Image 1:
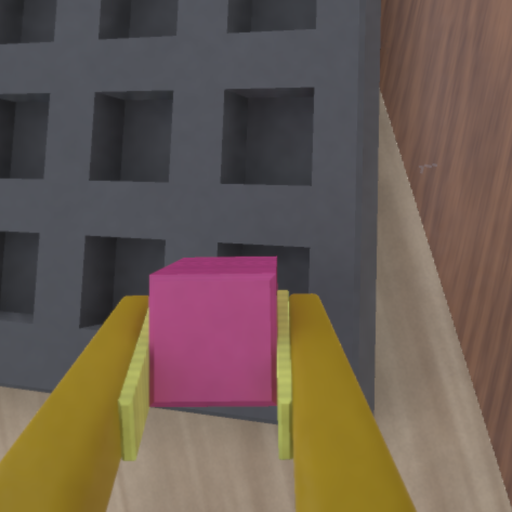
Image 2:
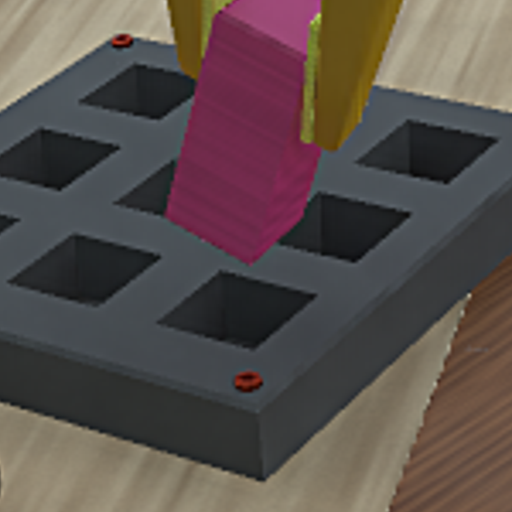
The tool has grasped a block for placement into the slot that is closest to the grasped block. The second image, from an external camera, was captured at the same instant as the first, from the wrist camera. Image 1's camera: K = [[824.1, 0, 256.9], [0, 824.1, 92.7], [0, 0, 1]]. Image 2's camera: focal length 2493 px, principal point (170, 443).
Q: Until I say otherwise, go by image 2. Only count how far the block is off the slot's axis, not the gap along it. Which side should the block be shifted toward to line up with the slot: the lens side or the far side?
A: the far side
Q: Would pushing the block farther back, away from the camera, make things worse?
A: No
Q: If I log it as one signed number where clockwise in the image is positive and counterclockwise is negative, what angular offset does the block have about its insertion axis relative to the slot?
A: -3°
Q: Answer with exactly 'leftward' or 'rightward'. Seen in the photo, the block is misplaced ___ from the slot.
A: rightward
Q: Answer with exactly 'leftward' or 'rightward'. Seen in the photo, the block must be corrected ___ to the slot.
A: leftward
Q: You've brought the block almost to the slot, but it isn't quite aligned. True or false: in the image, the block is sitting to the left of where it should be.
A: False
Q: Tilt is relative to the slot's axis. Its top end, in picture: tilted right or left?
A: right
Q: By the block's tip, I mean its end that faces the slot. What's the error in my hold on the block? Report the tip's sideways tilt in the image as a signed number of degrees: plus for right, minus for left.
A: -16°
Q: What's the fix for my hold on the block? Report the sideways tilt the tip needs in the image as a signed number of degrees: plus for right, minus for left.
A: 16°
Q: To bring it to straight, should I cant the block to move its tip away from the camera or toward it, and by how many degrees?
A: Tip toward the camera, 12°
